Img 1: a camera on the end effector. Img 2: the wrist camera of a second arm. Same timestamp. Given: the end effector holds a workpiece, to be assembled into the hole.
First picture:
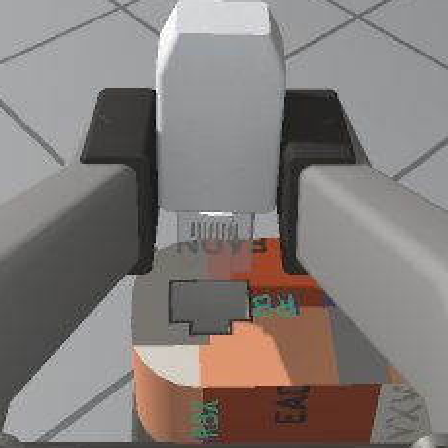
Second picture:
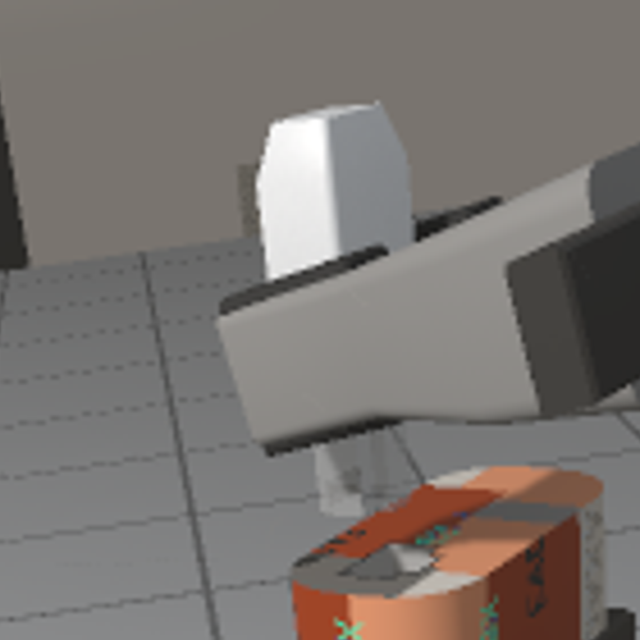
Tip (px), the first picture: (213, 256)
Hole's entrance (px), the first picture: (210, 300)
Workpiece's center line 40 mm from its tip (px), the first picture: (221, 51)
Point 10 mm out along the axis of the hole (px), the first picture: (210, 259)
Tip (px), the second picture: (367, 504)
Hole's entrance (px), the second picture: (390, 560)
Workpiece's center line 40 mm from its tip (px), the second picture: (332, 165)
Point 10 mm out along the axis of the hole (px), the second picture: (384, 484)
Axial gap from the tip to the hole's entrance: 6.9 mm
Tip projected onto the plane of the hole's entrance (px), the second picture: (371, 557)
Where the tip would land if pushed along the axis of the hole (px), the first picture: (213, 284)

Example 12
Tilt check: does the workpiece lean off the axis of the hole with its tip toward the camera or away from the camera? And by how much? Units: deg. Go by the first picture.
Toward, 2°

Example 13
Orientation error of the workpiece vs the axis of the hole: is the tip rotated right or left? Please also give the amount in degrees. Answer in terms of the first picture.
Left, 1°

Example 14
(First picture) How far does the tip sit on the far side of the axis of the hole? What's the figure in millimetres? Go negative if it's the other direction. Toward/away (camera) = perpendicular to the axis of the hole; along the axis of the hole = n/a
3.3

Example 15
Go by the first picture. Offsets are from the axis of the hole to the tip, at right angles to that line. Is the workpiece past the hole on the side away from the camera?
Yes

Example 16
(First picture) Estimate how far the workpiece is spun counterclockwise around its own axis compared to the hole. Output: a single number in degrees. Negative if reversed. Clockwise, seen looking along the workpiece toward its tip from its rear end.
-2

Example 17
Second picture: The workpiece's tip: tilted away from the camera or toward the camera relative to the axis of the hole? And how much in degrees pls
Toward, 2°
